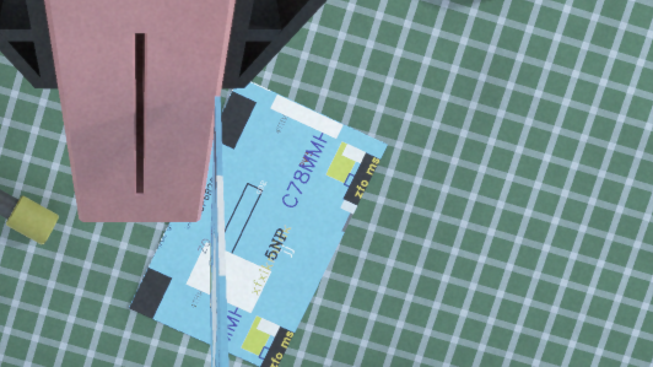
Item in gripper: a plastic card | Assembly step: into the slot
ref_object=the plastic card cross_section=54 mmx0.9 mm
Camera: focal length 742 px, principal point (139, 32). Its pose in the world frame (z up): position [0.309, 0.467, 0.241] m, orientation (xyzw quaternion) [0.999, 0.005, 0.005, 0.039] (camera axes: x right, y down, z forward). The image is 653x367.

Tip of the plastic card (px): (214, 189)
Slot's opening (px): (139, 127)
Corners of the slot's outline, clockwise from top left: (134, 37), (145, 37), (143, 193), (136, 193)
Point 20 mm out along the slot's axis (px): (139, 236)
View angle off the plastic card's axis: 56.3°
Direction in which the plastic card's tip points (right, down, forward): [0.05, -0.70, 0.71]
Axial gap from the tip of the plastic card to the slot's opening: 5.1 mm
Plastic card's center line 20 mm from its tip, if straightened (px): (221, 296)
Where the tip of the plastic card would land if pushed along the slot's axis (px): (212, 165)
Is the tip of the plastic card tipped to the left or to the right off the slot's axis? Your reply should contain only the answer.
Right
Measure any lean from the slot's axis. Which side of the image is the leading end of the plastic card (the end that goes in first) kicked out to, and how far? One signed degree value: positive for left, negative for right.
-2.6°
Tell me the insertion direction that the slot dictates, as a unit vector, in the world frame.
[0.00, 0.74, -0.67]
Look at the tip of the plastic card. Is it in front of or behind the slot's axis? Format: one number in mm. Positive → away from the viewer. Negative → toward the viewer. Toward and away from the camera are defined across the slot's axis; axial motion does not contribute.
+14.9
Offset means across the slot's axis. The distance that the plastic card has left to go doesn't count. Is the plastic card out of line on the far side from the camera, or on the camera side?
On the far side from the camera, 14.9 mm.
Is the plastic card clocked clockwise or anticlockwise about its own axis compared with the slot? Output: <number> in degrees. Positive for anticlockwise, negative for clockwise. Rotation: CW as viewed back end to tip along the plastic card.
+3.1
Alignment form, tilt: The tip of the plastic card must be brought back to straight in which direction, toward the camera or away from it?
The tip must be brought back 8.1° toward the camera.
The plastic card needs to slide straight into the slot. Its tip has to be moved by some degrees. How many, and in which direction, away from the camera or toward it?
8.1 degrees, toward the camera.
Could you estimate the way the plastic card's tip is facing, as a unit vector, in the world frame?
[0.06, 0.64, -0.76]
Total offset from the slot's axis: 19.9 mm
